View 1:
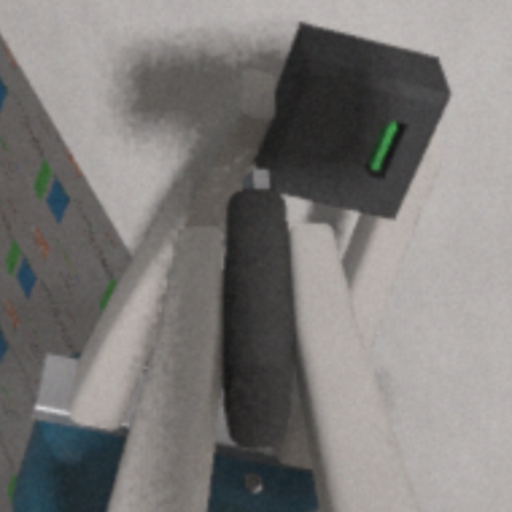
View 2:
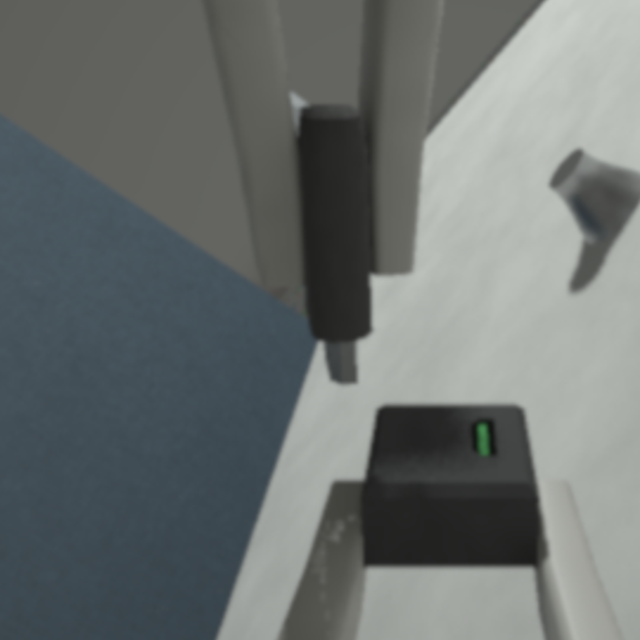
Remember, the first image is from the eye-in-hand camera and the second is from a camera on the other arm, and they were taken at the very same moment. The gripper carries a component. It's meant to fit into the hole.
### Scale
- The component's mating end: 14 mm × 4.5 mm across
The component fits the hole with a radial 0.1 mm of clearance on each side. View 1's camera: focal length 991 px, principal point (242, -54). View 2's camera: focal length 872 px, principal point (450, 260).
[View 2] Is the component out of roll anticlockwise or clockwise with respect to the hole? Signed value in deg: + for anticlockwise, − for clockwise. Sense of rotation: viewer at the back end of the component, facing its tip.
13.5

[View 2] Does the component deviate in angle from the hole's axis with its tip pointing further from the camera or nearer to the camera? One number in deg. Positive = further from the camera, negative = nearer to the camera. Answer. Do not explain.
0.0

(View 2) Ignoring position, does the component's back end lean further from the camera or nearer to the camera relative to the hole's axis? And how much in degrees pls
0.0°

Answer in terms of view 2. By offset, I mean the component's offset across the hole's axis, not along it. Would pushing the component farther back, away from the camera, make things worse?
No

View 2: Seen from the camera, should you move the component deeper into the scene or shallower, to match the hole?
Deeper

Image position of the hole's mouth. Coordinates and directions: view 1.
(384, 149)

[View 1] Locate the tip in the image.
(253, 198)

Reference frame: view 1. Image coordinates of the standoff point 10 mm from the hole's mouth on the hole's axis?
(391, 181)

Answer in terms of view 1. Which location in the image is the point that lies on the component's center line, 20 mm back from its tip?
(256, 277)

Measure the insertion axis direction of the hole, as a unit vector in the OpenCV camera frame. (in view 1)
[-0.01, -0.42, 0.91]

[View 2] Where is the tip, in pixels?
(340, 368)

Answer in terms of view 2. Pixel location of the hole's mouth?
(483, 436)

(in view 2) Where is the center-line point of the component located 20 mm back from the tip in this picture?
(335, 261)

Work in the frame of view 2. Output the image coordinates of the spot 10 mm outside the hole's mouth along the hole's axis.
(484, 388)

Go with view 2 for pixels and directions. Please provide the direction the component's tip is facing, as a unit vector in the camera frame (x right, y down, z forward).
[0.00, 0.95, 0.30]

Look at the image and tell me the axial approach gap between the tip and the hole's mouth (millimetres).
17 mm

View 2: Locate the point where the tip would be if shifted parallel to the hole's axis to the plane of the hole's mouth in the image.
(343, 452)

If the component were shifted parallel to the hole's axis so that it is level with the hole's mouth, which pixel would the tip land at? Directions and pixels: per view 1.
(252, 144)
